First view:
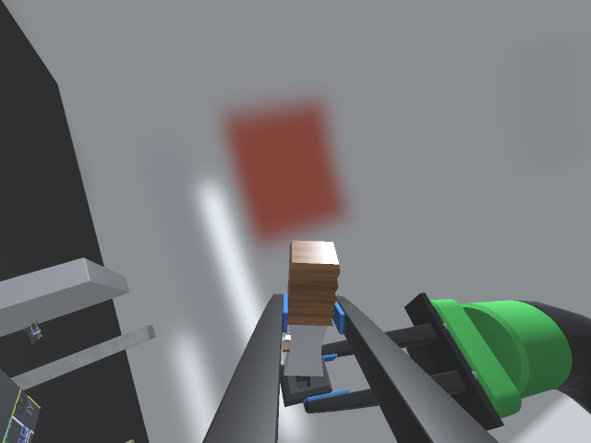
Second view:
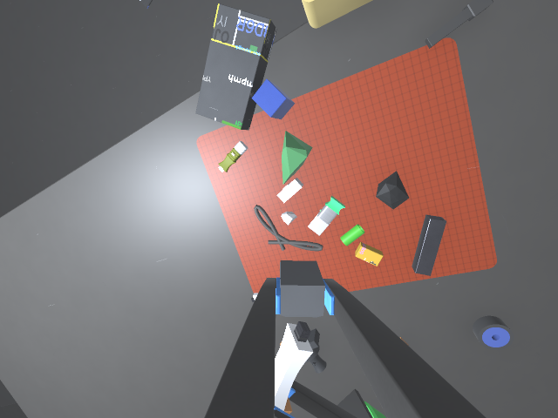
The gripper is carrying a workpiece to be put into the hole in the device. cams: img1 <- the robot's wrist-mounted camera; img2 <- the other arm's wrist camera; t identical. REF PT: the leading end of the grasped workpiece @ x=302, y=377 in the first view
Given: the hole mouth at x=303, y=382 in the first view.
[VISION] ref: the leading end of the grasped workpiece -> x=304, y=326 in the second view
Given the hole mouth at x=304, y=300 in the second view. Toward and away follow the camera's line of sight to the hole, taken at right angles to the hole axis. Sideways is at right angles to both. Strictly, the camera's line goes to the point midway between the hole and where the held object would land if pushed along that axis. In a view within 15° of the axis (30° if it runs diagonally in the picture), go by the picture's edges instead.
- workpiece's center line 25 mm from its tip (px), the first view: x=305, y=340
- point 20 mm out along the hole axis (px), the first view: x=309, y=371
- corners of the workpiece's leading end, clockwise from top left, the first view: x=295, y=372, x=309, y=372, x=309, y=381, x=295, y=381
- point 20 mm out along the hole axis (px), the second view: x=303, y=337
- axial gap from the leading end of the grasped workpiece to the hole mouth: 16.2 mm
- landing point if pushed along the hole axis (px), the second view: x=306, y=296
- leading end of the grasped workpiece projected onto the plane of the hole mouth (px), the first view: x=298, y=386
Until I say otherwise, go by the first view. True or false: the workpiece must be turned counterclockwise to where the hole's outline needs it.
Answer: True
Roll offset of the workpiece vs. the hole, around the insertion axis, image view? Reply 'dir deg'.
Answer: cw 15
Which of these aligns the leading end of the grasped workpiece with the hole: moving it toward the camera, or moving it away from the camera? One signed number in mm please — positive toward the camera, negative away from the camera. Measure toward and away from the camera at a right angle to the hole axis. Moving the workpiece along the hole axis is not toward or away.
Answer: -2.8
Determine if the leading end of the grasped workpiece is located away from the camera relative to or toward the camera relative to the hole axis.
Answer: toward
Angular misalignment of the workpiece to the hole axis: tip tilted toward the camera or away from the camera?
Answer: toward
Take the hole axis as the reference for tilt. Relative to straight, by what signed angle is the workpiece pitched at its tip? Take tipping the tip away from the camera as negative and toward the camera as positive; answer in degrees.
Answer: +16°
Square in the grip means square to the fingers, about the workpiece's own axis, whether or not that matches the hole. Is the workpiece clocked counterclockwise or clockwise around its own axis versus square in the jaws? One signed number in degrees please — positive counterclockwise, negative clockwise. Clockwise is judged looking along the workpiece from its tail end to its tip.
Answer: 0
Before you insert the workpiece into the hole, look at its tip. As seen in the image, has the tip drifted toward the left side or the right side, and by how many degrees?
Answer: The right side, 14 degrees
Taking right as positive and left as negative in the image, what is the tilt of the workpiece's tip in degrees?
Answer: 14°
